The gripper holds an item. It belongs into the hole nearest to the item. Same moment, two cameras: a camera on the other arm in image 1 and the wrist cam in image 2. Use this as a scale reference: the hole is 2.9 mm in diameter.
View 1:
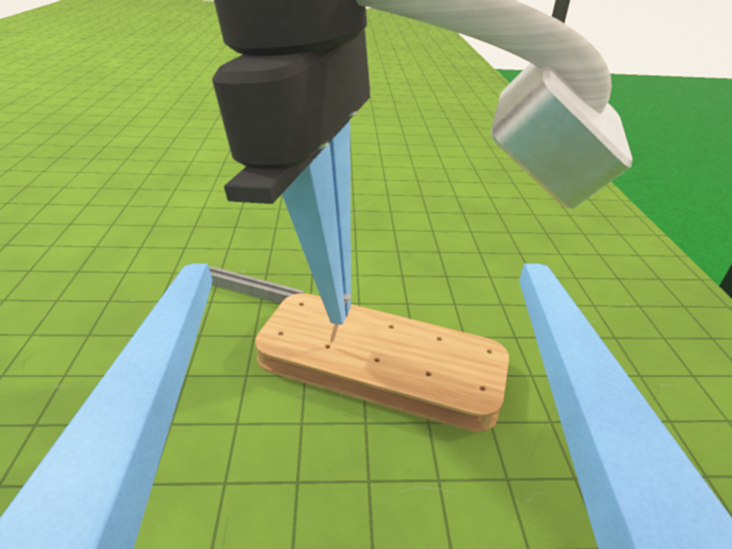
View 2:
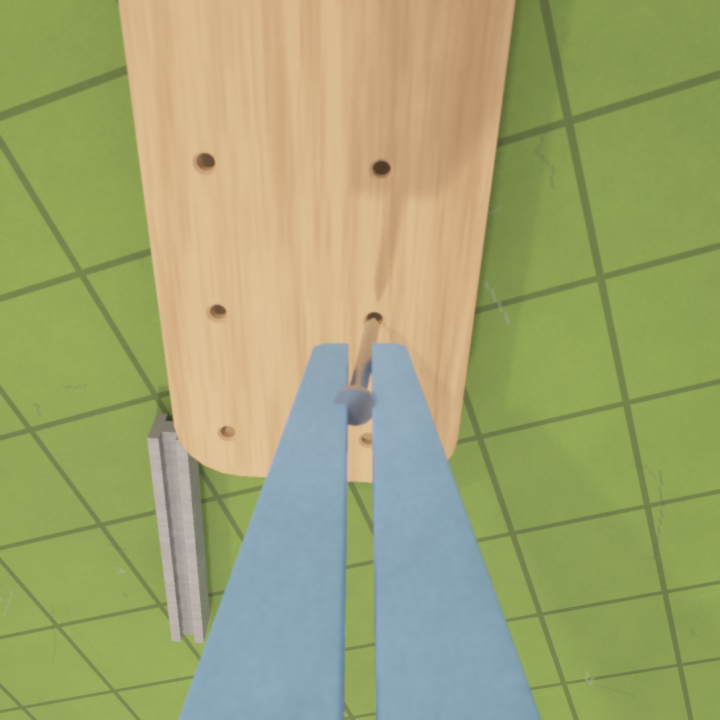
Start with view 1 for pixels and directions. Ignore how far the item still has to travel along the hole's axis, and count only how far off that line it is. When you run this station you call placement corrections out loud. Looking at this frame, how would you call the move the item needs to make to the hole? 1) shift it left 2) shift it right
1
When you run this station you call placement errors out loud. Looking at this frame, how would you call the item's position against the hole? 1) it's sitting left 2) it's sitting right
2
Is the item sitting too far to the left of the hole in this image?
No
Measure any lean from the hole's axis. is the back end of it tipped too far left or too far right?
right
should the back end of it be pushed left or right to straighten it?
left
